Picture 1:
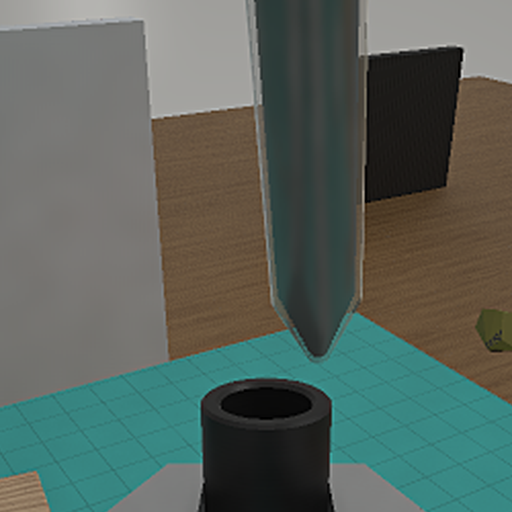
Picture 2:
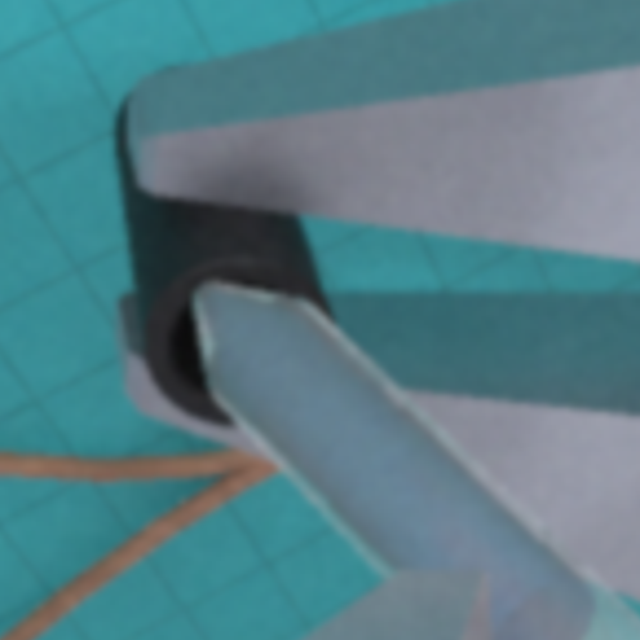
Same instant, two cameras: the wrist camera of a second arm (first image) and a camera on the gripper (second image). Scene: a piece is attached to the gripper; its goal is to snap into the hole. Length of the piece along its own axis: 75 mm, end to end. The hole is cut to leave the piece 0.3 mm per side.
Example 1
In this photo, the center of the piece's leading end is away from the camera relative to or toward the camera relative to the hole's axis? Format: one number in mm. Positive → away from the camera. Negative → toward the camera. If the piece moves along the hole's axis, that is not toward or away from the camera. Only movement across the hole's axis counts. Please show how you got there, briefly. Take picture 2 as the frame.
Picture 2: tip at (209, 296), hole at (242, 347)
Picture 1: tip at (318, 356), hole at (266, 399)
Let g be the gap along the axis, d the offset away from picture 2's camera, and s the offset to the right in picture 2
s ≈ -1.6 mm
In picture 2 it looks -4.0 mm out along the axis: 0.46 g + 0.89 d + 0.01 s = -4.0
In picture 1 it looks 4.8 mm out along the axis: 0.93 g - 0.1 d - 0.36 s = 4.8
Solving: g = 3.8 mm, d = -6.5 mm
=> -6.5

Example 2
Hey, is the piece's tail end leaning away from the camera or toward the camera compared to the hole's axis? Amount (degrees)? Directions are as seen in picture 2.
away, 11 degrees

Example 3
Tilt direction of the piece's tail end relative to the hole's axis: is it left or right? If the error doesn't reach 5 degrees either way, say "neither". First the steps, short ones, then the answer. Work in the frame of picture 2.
Tip at (209, 296)
30 mm back along its center line: (438, 527)
If it were straight, that would be at (254, 514)
The difference has a component of 179.8 px right
At about 16.29 px/mm, that's 179.8 / 16.29 = 11.0 mm
Its tail end leans asin(11.0 / 30) = 22° that way, so its tip points left
=> right
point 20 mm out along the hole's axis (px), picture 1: (266, 212)
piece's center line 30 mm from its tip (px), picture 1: (309, 91)
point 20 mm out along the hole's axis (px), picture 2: (273, 480)
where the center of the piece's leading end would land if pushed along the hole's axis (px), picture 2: (204, 274)
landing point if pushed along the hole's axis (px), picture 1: (317, 389)

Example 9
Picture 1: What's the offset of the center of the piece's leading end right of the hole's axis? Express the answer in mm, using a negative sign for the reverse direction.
5.7

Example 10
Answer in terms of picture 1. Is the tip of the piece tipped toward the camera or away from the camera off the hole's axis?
away

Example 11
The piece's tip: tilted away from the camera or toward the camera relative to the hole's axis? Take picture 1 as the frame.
away
